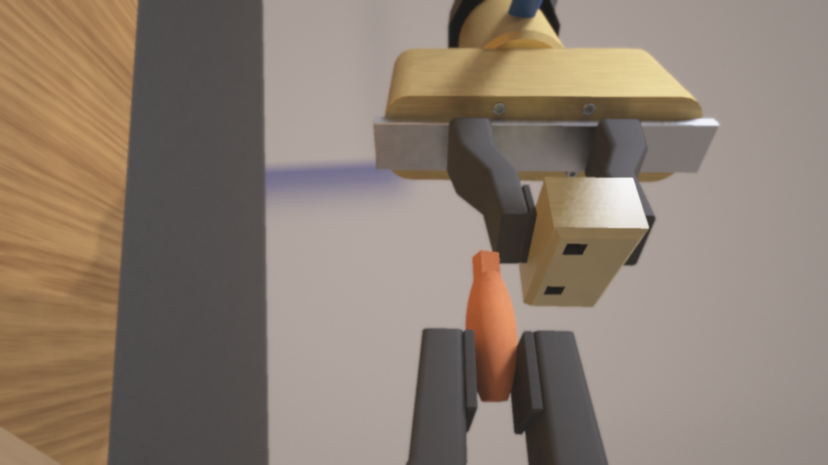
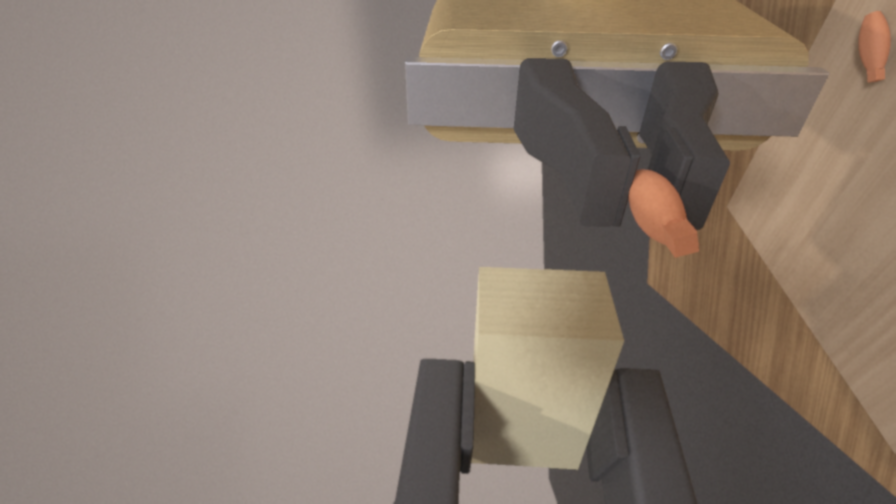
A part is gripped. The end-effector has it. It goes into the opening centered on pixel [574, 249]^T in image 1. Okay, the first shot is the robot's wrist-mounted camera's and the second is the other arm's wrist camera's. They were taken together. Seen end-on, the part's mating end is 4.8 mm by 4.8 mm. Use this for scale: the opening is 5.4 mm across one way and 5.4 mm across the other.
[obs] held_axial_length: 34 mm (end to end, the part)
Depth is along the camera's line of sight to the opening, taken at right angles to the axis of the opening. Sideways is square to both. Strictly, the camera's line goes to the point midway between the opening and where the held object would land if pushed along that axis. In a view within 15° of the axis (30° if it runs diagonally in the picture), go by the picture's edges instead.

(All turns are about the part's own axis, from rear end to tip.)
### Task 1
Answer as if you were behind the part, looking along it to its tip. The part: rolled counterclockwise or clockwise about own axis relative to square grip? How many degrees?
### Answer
20° clockwise
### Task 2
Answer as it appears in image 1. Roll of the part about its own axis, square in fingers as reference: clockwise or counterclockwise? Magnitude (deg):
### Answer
20° clockwise
